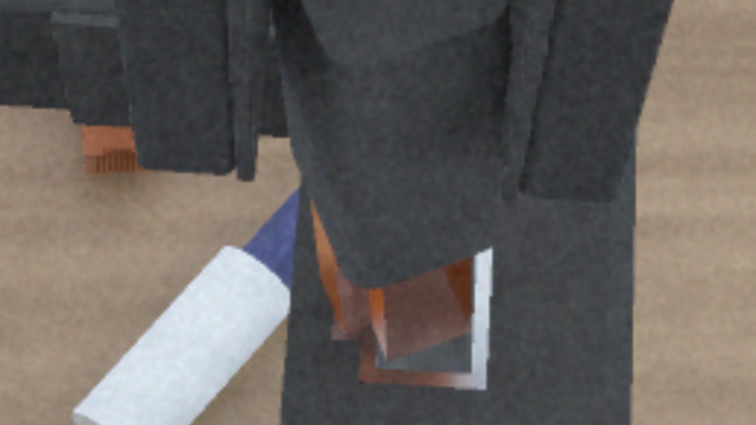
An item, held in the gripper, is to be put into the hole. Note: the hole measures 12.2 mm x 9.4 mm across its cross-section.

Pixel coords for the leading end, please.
[401, 282]
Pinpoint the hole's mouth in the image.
[427, 297]
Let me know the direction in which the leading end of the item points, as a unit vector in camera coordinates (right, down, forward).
[0.02, 0.39, 0.92]
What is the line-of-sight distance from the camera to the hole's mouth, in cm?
16.6 cm
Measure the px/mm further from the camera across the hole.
11.9
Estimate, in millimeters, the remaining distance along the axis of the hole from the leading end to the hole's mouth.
3 mm
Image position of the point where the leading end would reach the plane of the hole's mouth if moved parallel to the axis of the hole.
[400, 297]
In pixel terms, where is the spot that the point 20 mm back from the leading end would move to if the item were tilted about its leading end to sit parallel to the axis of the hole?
[409, 153]
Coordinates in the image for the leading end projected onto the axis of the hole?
[428, 282]
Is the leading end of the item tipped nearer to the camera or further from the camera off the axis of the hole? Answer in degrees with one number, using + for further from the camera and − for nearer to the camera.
0
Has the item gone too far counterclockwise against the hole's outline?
Yes
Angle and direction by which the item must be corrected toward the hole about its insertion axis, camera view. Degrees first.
24° clockwise
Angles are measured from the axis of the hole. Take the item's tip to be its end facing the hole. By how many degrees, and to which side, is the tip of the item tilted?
3° to the right
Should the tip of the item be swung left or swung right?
It should be swung left.
